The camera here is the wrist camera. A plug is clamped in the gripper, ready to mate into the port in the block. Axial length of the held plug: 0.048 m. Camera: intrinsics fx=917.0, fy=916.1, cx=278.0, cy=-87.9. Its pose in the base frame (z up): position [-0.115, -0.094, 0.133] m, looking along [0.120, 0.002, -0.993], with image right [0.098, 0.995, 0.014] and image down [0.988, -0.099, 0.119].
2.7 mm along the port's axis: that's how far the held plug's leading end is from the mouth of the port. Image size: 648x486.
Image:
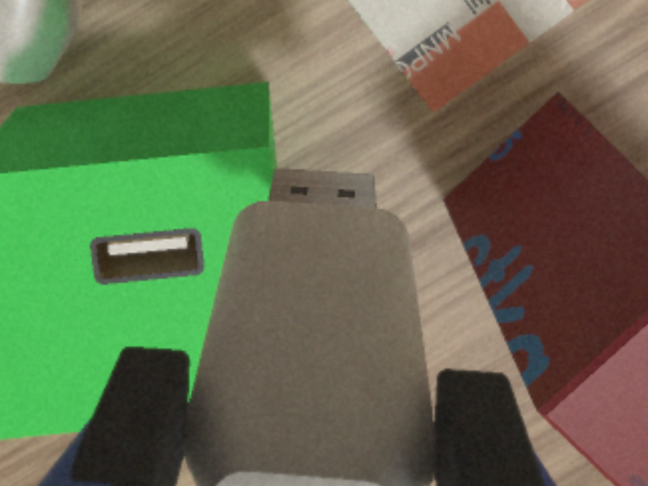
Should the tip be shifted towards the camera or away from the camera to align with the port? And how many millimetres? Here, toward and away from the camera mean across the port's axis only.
away, 11 mm

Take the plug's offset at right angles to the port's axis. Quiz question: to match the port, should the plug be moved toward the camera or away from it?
Away from it

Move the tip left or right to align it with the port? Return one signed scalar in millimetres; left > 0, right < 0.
21

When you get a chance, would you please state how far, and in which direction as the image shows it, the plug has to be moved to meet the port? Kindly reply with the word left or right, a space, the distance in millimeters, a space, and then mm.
left 21 mm

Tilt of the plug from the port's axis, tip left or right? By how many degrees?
right, 5°

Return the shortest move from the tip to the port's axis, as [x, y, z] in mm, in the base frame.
[7.7, -22.2, 0.0]

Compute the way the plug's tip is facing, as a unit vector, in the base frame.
[-0.03, 0.09, -1.00]

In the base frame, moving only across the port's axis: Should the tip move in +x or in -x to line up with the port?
+x

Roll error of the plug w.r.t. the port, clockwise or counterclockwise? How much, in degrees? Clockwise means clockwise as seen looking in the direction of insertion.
clockwise, 8°

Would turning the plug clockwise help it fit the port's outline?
No.

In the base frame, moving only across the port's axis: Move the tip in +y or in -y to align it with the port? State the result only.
-y
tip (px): [323, 187]
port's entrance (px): [147, 256]
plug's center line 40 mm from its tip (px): [309, 428]
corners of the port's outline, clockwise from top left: [95, 243], [194, 233], [199, 269], [100, 279]
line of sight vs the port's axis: 28°
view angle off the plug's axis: 26°
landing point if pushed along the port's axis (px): [321, 178]
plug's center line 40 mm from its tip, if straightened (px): [355, 408]
